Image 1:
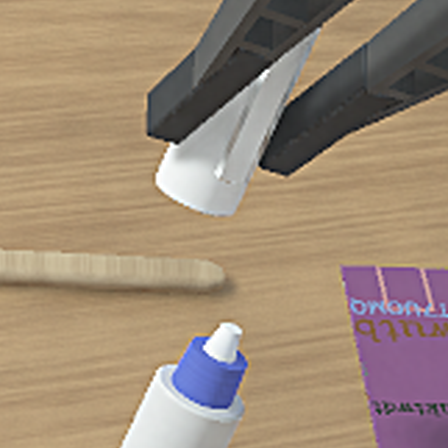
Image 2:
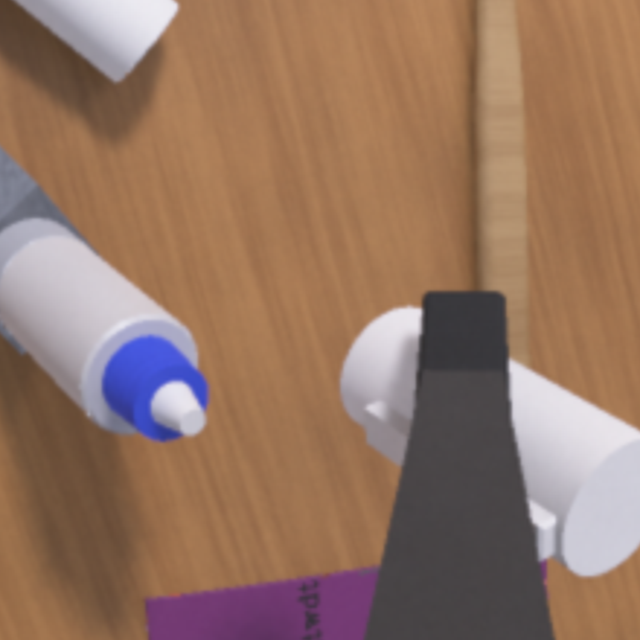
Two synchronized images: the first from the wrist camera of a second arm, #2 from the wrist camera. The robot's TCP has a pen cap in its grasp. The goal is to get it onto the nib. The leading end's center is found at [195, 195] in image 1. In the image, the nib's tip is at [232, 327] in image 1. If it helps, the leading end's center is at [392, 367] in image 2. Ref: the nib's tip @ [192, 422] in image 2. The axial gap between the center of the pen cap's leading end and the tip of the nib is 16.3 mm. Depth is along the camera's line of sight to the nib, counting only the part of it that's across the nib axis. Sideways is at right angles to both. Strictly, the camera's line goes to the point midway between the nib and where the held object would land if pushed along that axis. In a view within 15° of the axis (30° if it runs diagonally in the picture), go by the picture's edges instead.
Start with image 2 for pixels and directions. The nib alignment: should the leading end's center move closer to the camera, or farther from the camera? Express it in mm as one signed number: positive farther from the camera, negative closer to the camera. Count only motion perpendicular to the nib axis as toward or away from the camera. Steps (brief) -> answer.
Image 2: leading end at [392, 367], nib at [192, 422]
Image 1: leading end at [195, 195], nib at [232, 327]
Let g be the gap along the axis, d the offset away from image 2's camera, and s the offset downward in image 2
s ≈ -22.4 mm
In image 2 it looks 15.1 mm out along the axis: 0.65 g + 0.75 d + 0.07 s = 15.1
In image 1 it looks 20.8 mm out along the axis: 0.92 g + 0.36 d - 0.13 s = 20.8
Solving: g = 16.3 mm, d = 8.1 mm
So: -8.1
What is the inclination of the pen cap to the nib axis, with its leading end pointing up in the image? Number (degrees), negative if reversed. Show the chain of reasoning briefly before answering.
Leading end at [392, 367]
30 mm back along its center line: [548, 466]
If it were straight, that would be at [548, 466]
The difference has a component of 0.0 px up in the image
At about 8.45 px/mm, that's 0.0 / 8.45 = 0.0 mm
Its tail end leans asin(0.0 / 30) = 0° that way
So: 0
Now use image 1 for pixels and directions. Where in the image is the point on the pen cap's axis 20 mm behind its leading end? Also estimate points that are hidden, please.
[235, 106]
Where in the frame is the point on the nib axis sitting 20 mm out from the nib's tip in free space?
[274, 240]
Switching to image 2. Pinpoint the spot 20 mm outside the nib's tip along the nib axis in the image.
[271, 490]
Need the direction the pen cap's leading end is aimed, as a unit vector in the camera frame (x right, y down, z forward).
[-0.65, -0.25, 0.72]
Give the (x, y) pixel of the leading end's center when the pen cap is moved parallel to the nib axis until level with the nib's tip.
[322, 322]
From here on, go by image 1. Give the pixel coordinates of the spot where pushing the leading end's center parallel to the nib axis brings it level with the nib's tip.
[163, 264]
